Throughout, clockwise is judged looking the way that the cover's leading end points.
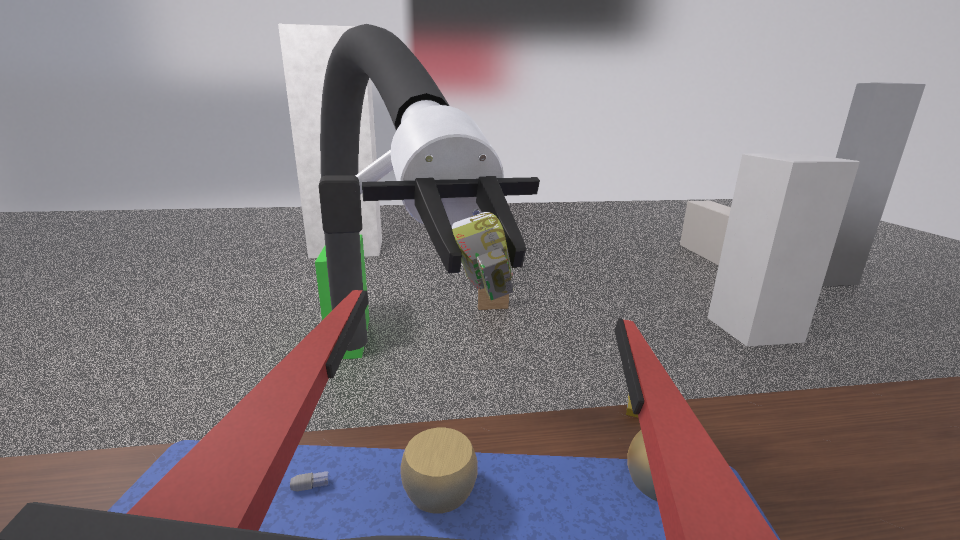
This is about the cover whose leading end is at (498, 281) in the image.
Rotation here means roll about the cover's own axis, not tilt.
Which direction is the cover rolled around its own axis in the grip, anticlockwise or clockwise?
clockwise
